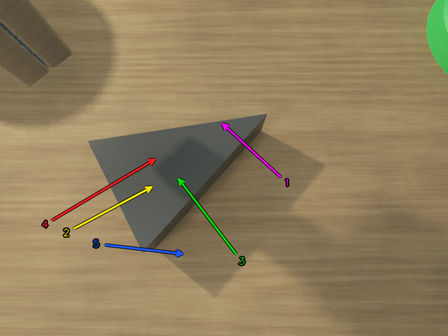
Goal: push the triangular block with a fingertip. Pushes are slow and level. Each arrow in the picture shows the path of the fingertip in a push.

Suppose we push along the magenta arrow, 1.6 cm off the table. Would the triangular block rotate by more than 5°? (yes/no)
yes
